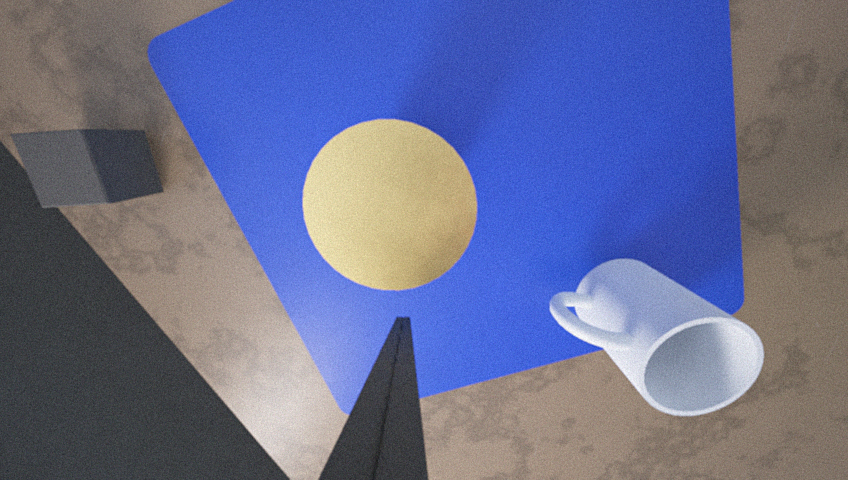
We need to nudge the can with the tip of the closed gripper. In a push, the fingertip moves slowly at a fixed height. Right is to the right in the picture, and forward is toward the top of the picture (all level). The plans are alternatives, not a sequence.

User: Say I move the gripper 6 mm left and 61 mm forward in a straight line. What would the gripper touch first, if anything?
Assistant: The can

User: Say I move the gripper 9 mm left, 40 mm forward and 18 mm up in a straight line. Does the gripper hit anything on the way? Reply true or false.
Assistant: true
